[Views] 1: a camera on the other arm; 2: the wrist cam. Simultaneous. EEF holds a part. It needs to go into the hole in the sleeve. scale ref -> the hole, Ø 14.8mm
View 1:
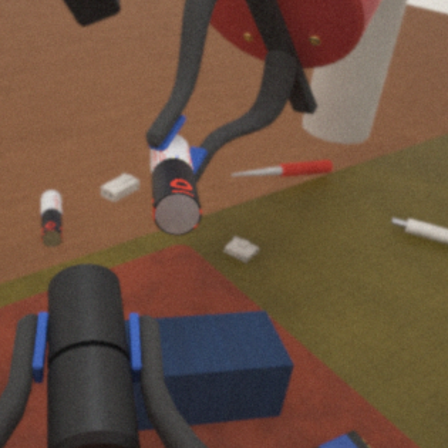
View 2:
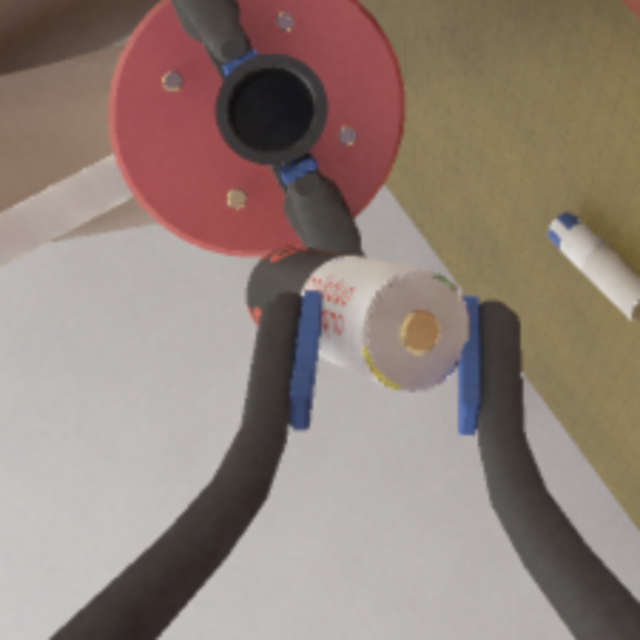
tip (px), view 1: (177, 214)
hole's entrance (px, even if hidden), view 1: (84, 288)
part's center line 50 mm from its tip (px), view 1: (169, 150)
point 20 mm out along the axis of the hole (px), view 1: (81, 235)
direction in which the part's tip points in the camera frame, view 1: [-0.02, 0.35, -0.94]
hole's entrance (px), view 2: (272, 108)
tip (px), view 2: (289, 291)
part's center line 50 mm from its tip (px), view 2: (417, 331)
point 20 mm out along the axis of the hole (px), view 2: (271, 102)
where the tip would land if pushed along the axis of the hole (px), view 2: (288, 281)
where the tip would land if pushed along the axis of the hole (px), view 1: (188, 255)

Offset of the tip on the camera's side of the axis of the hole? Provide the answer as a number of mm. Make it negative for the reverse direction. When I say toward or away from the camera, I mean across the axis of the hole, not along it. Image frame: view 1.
+7

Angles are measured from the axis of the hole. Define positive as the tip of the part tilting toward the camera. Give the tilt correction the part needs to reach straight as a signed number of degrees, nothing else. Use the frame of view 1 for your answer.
-16.2

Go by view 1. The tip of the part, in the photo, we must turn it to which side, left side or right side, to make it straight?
right

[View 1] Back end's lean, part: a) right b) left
a

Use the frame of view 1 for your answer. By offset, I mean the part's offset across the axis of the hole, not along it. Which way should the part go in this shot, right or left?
It should go left.

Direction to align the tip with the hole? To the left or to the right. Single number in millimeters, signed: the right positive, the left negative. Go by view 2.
-4

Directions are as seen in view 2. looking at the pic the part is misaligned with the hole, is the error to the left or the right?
to the right
